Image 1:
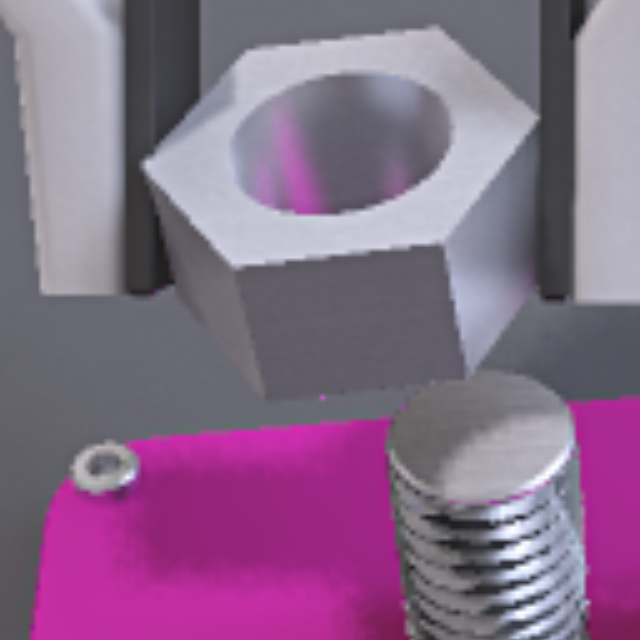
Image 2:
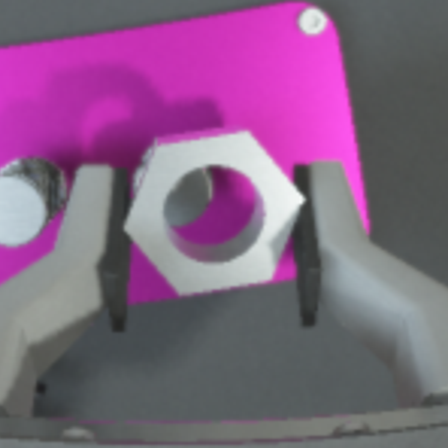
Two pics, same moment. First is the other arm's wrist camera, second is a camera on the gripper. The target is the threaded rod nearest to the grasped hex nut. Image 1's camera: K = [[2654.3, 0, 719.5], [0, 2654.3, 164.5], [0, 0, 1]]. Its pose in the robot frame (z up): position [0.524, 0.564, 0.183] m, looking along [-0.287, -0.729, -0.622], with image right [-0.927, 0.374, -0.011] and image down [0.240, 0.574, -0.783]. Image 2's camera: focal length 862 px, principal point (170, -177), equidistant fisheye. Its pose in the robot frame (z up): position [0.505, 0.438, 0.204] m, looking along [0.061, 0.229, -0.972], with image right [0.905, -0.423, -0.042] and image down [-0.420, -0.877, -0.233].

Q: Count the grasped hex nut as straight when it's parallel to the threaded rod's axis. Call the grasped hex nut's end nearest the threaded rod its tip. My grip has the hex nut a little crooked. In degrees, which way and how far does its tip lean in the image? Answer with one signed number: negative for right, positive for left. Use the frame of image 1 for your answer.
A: -4°

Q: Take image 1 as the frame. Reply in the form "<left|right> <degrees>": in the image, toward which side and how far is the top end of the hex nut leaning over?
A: left 4
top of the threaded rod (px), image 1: (480, 430)
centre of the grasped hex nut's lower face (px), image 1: (370, 277)
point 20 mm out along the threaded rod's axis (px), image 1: (463, 243)
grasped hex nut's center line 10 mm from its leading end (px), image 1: (348, 178)
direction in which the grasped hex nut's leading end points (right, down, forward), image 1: [0.08, 0.77, 0.64]
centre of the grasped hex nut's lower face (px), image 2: (208, 200)
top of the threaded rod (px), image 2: (172, 190)
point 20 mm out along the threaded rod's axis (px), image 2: (167, 211)
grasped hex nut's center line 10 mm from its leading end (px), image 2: (212, 210)
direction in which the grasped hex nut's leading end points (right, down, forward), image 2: [-0.02, 0.25, 0.97]
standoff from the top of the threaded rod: 18 mm
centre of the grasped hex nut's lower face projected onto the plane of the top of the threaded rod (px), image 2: (208, 183)
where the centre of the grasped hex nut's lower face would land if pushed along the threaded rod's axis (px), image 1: (390, 441)

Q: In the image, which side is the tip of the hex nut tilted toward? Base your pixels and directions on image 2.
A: Left
